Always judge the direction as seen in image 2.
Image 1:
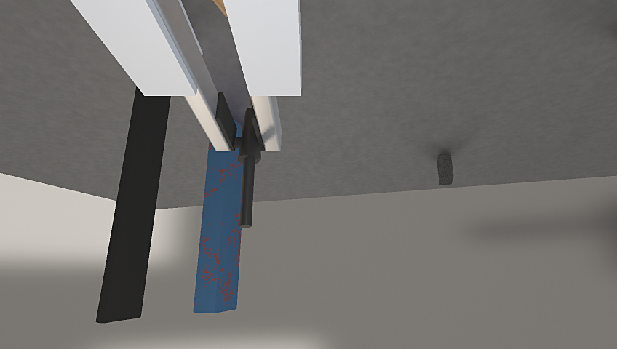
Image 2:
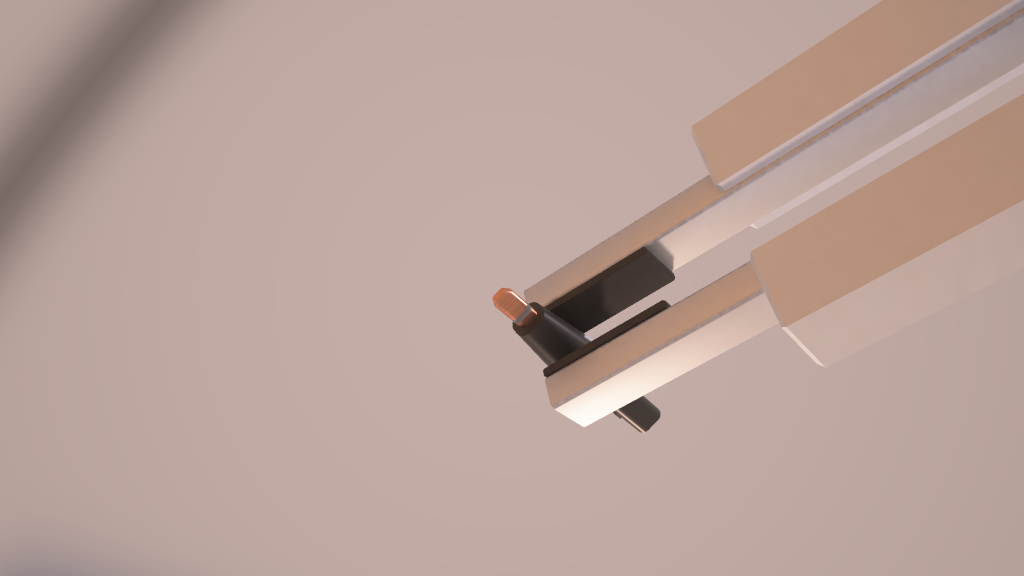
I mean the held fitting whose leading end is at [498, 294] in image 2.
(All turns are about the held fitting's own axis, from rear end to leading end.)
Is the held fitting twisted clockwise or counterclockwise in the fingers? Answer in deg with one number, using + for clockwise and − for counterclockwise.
-23
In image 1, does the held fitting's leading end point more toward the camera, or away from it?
Away
